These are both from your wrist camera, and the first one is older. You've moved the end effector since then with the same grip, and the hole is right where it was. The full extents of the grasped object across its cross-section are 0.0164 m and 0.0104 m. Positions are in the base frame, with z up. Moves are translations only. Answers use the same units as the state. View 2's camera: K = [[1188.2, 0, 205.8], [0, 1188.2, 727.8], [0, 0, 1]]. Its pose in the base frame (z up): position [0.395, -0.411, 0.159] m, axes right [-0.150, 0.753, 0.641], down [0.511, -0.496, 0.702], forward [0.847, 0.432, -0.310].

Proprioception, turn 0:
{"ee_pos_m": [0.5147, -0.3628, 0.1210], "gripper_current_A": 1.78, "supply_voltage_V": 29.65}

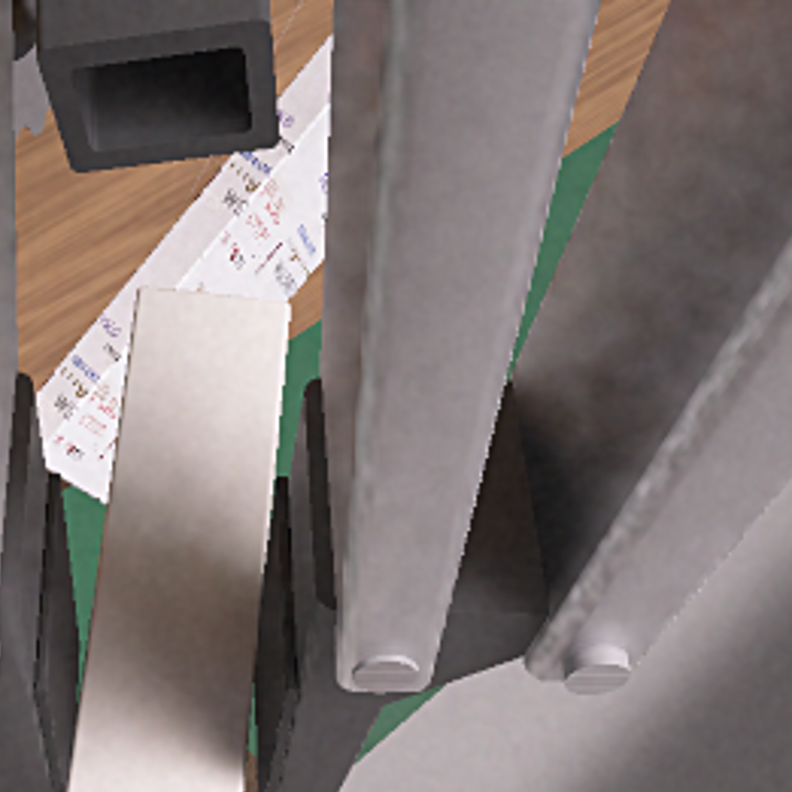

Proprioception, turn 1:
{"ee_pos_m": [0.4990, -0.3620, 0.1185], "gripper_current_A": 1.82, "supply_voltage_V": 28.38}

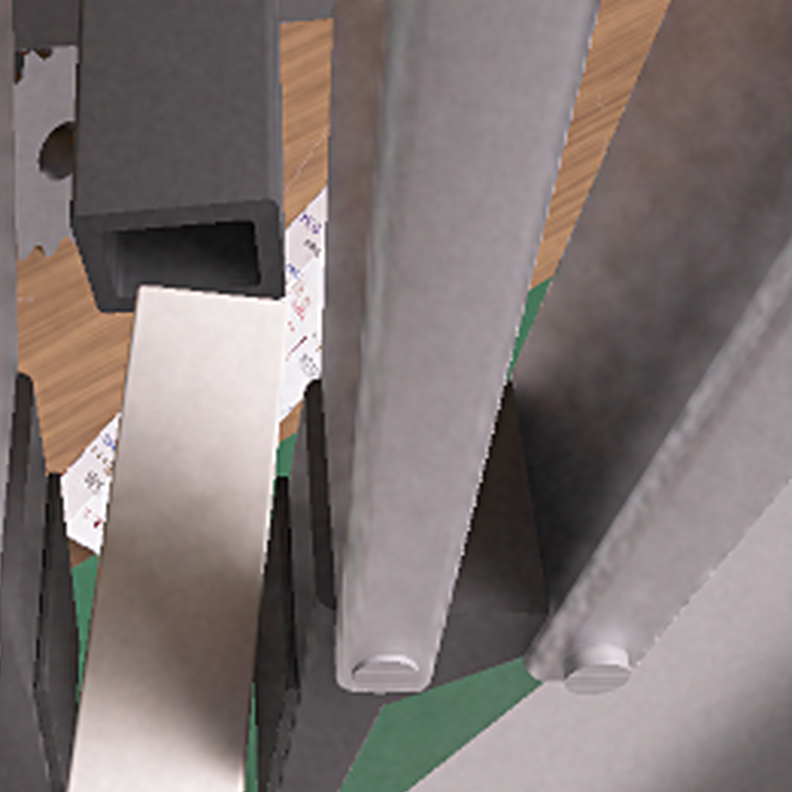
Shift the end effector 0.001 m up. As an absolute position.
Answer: [0.4990, -0.3620, 0.1195]
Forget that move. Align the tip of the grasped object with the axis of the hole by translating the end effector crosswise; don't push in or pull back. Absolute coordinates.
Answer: [0.4987, -0.3648, 0.1164]
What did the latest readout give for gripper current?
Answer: 1.82 A
